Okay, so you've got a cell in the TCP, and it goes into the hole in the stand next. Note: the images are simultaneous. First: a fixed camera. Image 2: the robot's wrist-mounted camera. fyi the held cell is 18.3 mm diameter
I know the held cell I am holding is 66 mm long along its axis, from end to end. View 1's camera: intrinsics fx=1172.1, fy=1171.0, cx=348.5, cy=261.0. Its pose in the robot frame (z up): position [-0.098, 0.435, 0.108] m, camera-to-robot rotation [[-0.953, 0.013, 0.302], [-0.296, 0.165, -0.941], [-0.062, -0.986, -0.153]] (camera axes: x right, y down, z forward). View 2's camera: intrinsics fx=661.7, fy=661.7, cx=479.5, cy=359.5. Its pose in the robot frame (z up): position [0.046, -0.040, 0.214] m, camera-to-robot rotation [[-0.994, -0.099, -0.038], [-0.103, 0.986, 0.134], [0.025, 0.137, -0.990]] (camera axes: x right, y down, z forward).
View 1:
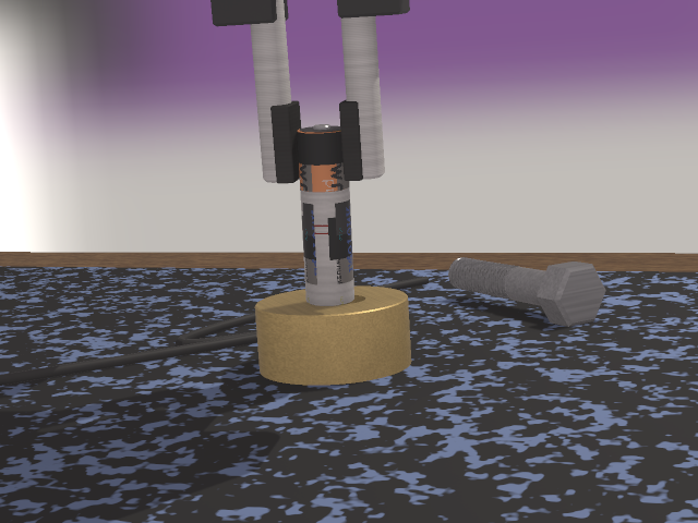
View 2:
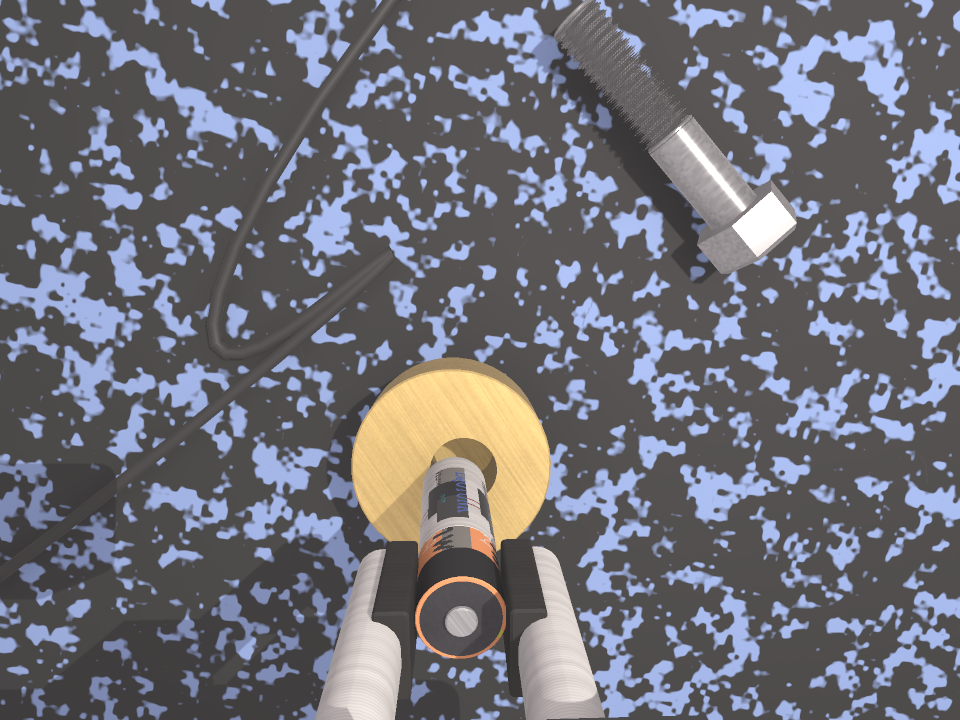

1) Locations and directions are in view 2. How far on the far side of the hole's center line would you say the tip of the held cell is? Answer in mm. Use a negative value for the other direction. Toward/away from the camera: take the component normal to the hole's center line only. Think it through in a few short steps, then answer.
View 2: tip at (454, 485), hole at (463, 470)
View 1: tip at (330, 300), hole at (339, 299)
Let g be the gap along the axis, d the offset away from view 2's camera, and s the offset to the right in view 2
s ≈ -2.6 mm
In view 2 it looks 4.4 mm out along the axis: 0.3 g + 0.95 d + 0.02 s = 4.4
In view 1 it looks 0.2 mm out along the axis: 0.98 g - 0.18 d - 0.04 s = 0.2
Solving: g = 0.9 mm, d = 4.4 mm
Answer: 4.4
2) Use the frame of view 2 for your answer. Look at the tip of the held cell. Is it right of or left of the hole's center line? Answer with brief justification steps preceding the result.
Tip at (454, 485), hole at (463, 470)
Gap along the axis ≈ 0.9 mm
Pushed straight in, it lands at (454, 484)
Its miss has a component of 8.9 px left
Scale that way ≈ 3.41 px/mm
Offset = 8.9 / 3.41 = 2.6 mm
Answer: Left
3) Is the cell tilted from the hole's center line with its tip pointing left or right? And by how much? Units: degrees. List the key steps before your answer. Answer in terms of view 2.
Tip at (454, 485)
50 mm back along its center line: (459, 578)
If it were straight, that would be at (450, 560)
The difference has a component of 8.6 px right
At about 4.58 px/mm, that's 8.6 / 4.58 = 1.9 mm
Its tail end leans asin(1.9 / 50) = 2° that way, so its tip points left
Answer: 2 deg left
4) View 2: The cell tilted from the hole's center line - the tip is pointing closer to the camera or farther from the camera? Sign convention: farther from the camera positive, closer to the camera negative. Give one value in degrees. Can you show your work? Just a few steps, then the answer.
If it were straight, the cell would be seen about 19° from end-on
It's seen about 23° from end-on
Its tail end leans 23 - 19 = 4° farther from the camera, so its tip points closer to the camera
Answer: -4
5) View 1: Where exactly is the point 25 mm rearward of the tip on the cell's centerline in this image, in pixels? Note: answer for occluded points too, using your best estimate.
(327, 235)
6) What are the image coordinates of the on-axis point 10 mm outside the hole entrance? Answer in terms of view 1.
(338, 274)
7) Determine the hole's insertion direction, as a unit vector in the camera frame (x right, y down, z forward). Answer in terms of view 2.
[-0.02, -0.14, 0.99]
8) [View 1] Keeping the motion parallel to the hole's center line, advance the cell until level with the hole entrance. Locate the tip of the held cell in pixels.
(330, 302)
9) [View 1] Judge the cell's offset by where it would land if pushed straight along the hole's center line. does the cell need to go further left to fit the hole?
no
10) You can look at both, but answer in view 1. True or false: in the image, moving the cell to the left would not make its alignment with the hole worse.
False
